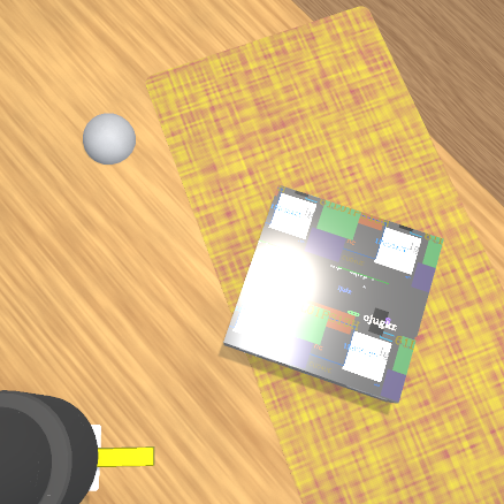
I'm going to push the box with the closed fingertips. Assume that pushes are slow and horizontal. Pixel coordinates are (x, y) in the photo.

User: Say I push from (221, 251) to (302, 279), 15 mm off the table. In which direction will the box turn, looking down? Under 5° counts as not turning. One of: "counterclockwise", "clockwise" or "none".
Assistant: none

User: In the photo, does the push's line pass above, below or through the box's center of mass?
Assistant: Through it

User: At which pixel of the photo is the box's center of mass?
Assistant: (332, 293)

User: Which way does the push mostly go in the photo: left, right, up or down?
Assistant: right
